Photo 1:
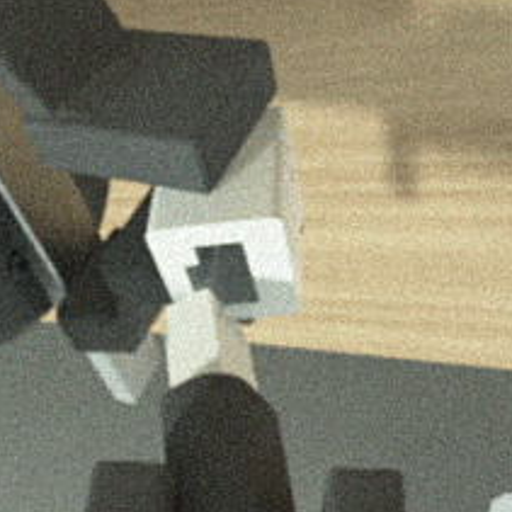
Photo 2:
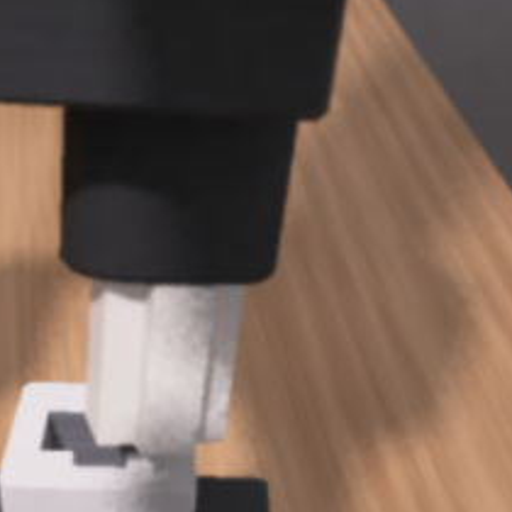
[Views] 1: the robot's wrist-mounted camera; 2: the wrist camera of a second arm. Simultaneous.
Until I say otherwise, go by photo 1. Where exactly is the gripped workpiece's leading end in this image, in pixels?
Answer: (207, 319)
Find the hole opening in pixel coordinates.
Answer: (227, 275)
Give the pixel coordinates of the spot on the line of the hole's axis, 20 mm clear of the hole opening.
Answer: (216, 397)
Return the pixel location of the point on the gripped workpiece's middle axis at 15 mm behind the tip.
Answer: (220, 409)
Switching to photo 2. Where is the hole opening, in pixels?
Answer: (102, 431)
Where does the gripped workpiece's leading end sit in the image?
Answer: (152, 429)
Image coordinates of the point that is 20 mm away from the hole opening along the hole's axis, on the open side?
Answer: (100, 239)
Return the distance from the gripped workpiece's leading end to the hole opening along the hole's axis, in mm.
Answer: 3
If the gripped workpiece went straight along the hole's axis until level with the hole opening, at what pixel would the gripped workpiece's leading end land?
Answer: (151, 456)
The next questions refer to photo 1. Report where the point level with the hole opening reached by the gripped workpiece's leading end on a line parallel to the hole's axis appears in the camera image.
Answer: (209, 302)
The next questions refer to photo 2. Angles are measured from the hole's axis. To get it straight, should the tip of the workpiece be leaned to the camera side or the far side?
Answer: Lean it 11° to the far side.
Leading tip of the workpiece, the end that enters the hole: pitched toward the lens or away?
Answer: Toward the lens
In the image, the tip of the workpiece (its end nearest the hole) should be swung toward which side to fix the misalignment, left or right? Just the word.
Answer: right
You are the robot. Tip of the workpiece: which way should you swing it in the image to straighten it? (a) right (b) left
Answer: a
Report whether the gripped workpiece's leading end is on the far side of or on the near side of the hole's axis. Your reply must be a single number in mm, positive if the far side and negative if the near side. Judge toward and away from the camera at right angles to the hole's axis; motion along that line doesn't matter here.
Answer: -4
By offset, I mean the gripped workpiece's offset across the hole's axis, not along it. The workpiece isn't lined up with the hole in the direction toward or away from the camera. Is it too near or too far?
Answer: Too near
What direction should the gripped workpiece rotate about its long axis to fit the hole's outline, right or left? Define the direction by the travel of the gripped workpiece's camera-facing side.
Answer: left
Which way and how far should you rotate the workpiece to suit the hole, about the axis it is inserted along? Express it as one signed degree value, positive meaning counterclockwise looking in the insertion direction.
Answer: -14°
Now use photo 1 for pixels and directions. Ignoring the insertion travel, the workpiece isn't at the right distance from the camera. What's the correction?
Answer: Bring it closer to the camera.
